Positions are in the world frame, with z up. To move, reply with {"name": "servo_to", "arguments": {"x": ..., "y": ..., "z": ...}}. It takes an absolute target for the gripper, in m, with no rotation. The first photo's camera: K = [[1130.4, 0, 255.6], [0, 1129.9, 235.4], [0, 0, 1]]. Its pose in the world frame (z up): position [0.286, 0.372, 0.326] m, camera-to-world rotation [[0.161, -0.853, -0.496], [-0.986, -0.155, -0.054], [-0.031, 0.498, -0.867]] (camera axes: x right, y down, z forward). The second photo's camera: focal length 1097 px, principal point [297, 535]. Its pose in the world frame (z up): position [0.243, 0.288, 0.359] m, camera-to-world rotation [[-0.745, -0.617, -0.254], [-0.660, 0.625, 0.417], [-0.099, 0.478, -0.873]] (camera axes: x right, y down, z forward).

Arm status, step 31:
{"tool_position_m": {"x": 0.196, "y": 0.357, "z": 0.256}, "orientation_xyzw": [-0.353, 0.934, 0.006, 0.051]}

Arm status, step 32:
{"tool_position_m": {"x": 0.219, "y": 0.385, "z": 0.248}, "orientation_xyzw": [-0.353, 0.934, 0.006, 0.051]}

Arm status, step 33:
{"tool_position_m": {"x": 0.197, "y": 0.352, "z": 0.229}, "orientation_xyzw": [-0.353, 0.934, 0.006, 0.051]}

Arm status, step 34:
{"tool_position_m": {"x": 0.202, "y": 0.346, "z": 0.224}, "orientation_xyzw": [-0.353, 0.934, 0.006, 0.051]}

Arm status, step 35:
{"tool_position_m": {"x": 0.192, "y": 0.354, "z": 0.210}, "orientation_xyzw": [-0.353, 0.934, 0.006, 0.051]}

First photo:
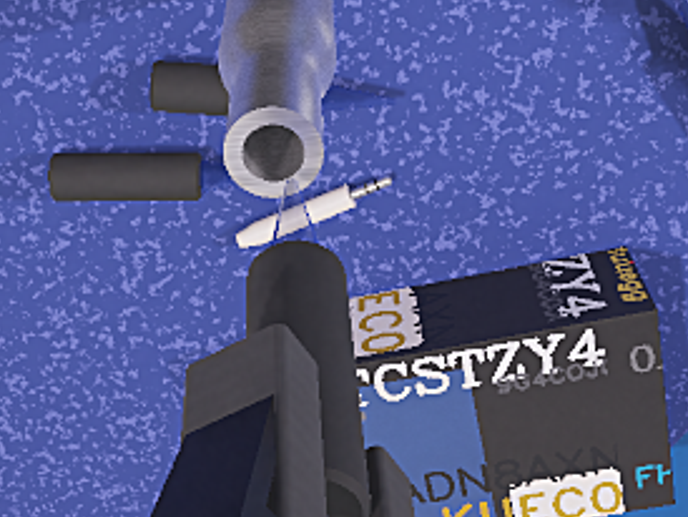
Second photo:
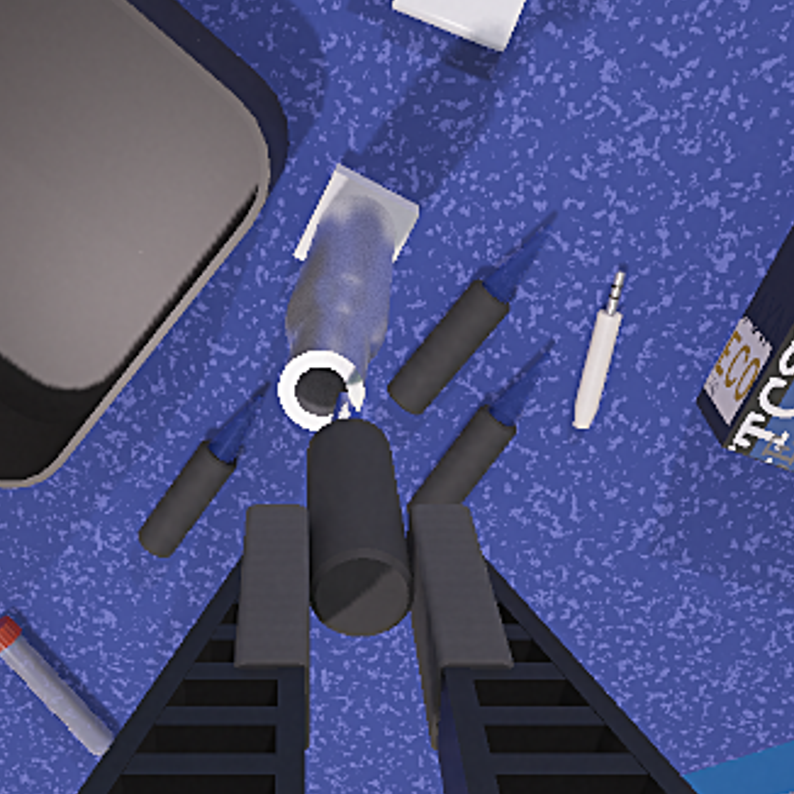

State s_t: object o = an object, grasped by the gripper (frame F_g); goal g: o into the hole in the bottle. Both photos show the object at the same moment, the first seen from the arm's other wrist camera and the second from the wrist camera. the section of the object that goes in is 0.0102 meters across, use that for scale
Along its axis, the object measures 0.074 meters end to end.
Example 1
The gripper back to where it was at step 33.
{"name": "servo_to", "arguments": {"x": 0.197, "y": 0.352, "z": 0.229}}
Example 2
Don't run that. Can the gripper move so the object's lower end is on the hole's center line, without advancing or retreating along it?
{"name": "servo_to", "arguments": {"x": 0.195, "y": 0.358, "z": 0.210}}
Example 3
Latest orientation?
[-0.353, 0.934, 0.006, 0.051]
